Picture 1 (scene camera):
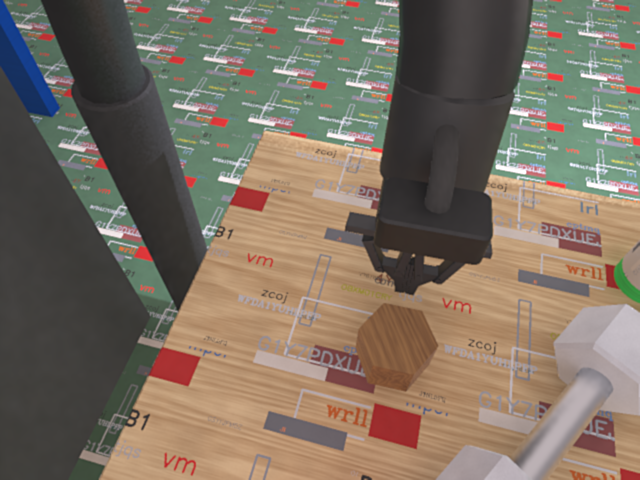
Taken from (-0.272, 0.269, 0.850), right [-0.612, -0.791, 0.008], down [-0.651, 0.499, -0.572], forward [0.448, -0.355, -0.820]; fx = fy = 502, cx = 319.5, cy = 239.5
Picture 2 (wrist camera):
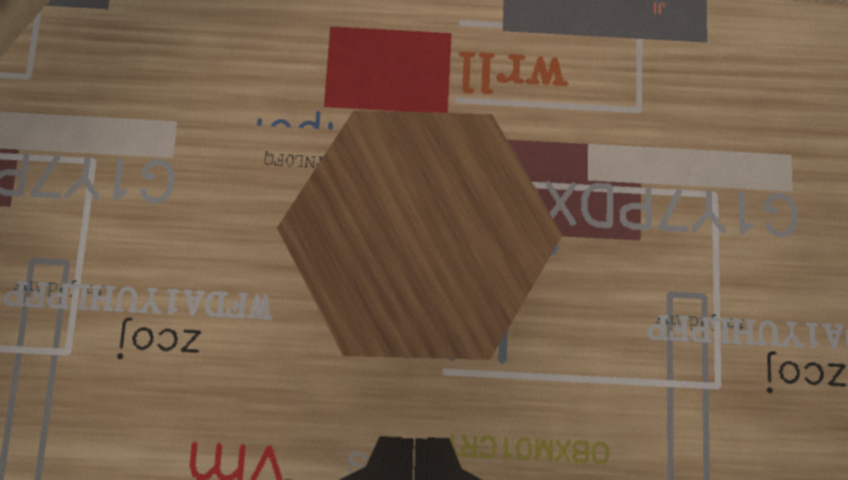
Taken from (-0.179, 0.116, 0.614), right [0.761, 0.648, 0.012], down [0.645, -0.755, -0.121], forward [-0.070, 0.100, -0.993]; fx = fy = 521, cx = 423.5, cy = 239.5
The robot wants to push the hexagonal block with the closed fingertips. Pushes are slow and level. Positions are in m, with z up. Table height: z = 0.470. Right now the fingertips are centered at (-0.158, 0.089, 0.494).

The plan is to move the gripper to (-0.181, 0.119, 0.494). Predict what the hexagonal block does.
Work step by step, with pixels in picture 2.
The push goes from (413, 461) to (419, 292).
In picture 2, it goes mostly up.
The center of mass is at (419, 242).
The push's line passes through the center of mass.
Pushing up, through the center of mass, slides it with almost no turn.
Answer: It slides along with almost no turn.
